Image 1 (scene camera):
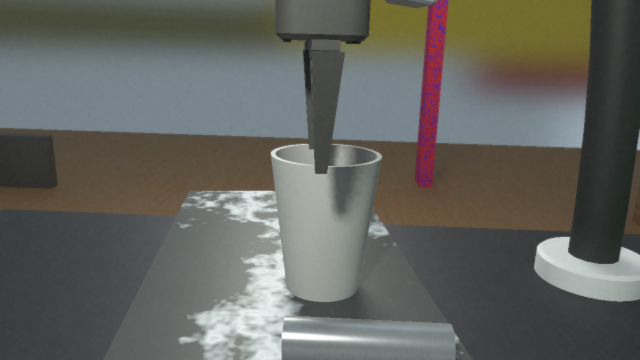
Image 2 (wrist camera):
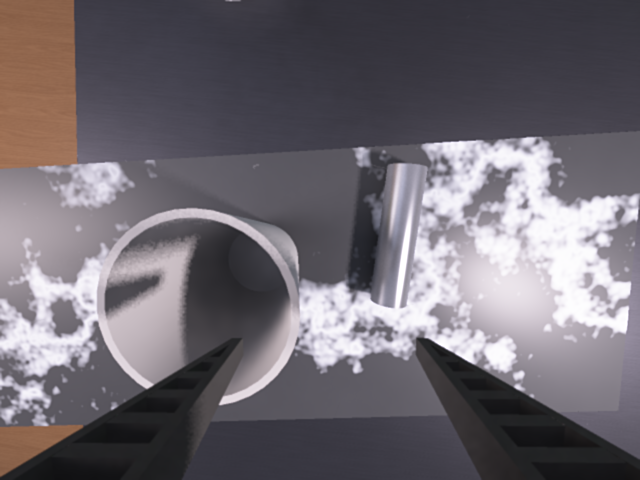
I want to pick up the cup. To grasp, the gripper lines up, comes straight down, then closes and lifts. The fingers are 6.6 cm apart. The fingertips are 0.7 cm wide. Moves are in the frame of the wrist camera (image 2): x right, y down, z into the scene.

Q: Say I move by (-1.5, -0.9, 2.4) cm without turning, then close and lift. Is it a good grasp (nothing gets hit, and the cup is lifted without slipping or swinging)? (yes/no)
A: yes

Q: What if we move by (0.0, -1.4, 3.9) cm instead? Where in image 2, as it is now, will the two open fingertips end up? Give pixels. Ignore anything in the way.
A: (264, 290) and (389, 289)

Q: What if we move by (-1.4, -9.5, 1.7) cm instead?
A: (222, 119) and (370, 115)

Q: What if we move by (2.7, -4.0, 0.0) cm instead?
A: (314, 242) and (488, 240)
